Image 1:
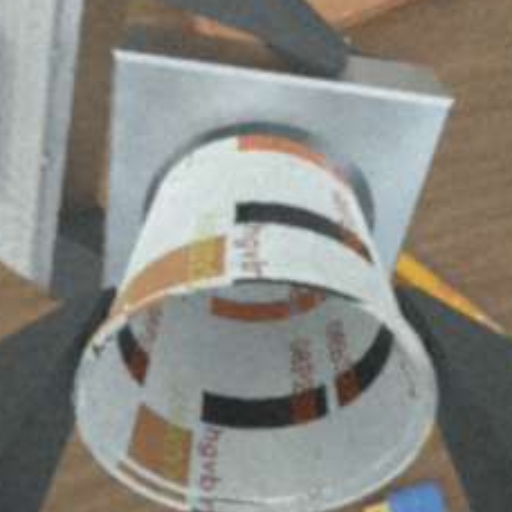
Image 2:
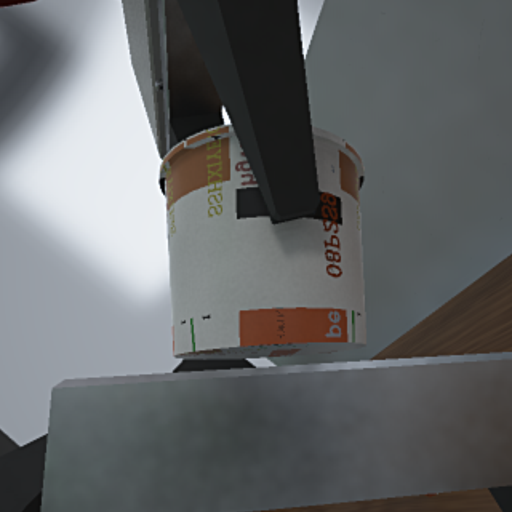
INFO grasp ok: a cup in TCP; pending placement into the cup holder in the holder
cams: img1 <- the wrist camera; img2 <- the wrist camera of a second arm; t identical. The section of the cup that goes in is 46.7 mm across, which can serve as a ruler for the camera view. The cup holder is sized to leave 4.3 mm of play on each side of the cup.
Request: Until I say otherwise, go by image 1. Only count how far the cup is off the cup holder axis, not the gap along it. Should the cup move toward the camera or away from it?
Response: away
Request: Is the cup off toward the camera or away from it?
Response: toward
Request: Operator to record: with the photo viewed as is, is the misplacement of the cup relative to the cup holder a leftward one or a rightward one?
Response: Leftward
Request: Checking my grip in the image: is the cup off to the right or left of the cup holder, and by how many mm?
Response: Left, 0.8 mm
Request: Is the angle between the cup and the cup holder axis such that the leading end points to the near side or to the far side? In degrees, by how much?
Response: 0 degrees
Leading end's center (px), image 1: (255, 226)
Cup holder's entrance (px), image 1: (258, 225)
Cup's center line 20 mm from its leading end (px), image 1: (255, 290)
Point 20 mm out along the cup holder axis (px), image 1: (259, 286)
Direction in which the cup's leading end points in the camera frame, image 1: [0.00, -0.45, 0.89]
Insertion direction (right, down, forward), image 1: [0.00, -0.45, 0.89]
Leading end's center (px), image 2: (271, 352)
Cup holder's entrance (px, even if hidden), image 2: (285, 370)
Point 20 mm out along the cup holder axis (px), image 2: (280, 292)
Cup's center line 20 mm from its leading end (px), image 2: (267, 274)
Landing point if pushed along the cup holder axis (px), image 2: (272, 371)
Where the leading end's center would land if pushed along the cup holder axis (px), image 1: (254, 214)
